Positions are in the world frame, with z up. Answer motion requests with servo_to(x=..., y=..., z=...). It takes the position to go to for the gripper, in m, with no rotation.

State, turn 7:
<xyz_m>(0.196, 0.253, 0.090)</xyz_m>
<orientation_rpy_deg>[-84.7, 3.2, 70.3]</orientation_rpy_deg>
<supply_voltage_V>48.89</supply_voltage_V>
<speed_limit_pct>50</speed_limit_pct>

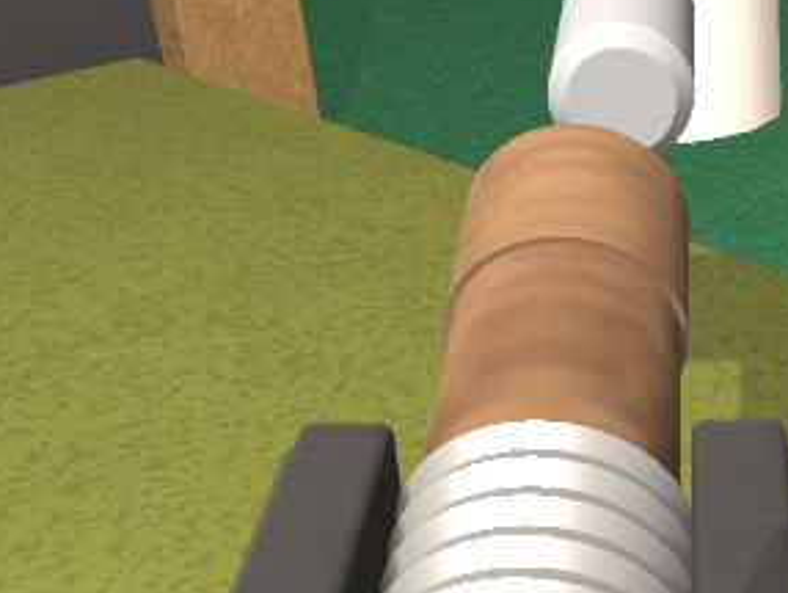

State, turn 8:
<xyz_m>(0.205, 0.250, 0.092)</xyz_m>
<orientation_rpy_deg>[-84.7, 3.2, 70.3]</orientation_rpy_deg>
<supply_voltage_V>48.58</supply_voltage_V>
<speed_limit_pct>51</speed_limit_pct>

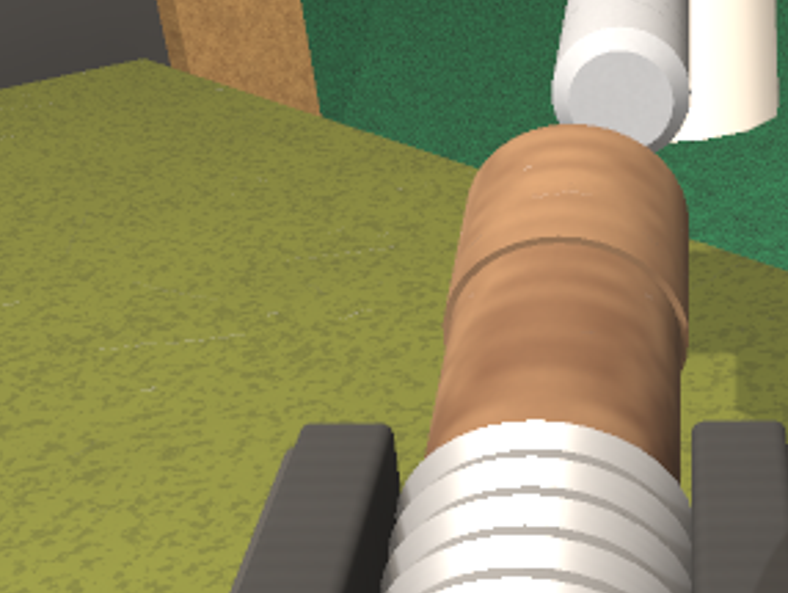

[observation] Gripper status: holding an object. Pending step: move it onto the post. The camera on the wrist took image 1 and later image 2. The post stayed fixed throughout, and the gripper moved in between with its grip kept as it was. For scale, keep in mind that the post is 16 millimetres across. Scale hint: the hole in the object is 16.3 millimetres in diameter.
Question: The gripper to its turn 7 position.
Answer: servo_to(x=0.196, y=0.253, z=0.090)

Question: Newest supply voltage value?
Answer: 48.58 V

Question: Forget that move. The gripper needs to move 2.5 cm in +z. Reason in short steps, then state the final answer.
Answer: Now at (0.205, 0.250, 0.092)
Move by (0.000, 0.000, 0.025)
x: 0.205 + 0.000 = 0.205
y: 0.250 + 0.000 = 0.250
z: 0.092 + 0.025 = 0.117
Answer: servo_to(x=0.205, y=0.250, z=0.117)
